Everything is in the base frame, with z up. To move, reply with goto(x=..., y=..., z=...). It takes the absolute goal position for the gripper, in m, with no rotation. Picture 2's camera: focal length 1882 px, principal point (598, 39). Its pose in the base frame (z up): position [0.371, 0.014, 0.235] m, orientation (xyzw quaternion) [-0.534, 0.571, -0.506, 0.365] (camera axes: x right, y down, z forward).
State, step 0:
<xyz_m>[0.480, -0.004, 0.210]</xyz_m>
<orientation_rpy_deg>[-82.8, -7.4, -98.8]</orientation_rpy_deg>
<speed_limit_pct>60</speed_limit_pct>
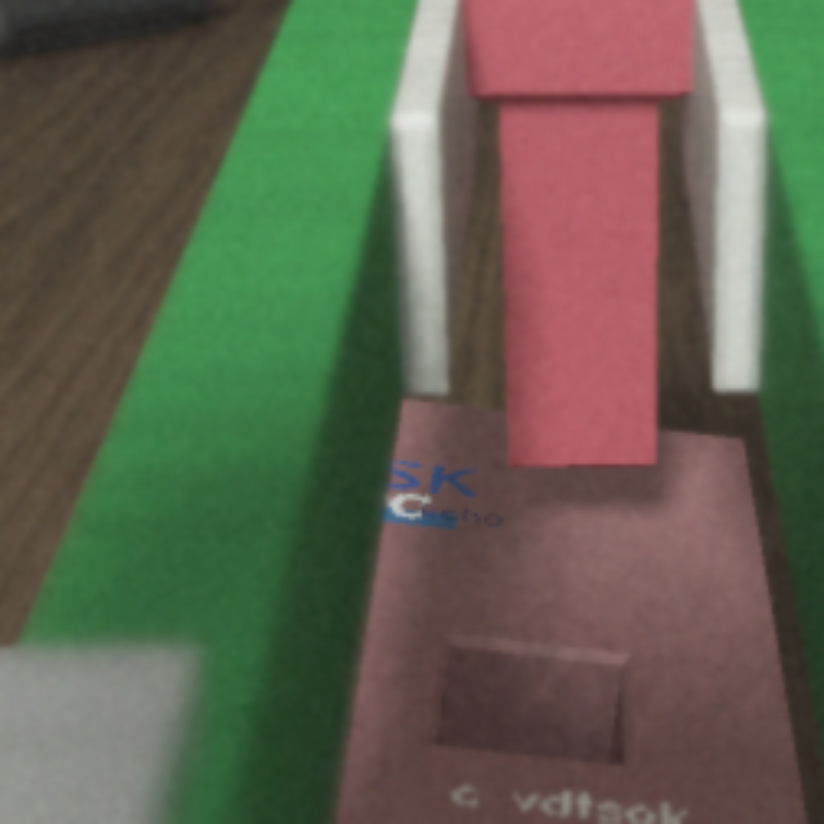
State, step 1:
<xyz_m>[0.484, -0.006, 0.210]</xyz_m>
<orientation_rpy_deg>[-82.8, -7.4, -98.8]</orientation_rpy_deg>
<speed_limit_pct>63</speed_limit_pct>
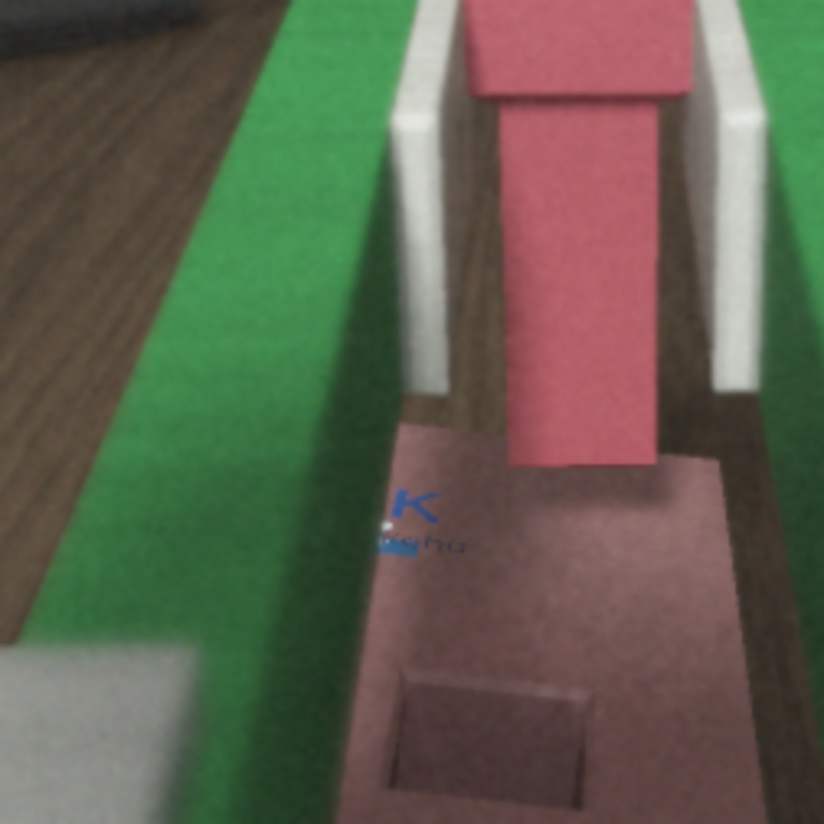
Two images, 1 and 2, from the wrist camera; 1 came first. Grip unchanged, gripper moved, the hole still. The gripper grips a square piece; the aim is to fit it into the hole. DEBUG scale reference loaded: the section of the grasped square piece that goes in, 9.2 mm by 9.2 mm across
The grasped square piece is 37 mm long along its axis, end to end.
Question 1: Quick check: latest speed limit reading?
63%

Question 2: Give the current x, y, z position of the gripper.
[0.484, -0.006, 0.210]

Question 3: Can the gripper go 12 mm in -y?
goto(x=0.484, y=-0.018, z=0.210)

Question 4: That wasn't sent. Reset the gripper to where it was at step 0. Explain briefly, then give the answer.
Now at [0.484, -0.006, 0.210]
Move by [-0.004, 0.002, 0.000]
x: 0.484 - 0.004 = 0.480
y: -0.006 + 0.002 = -0.004
z: 0.210 + 0.000 = 0.210
So: goto(x=0.480, y=-0.004, z=0.210)
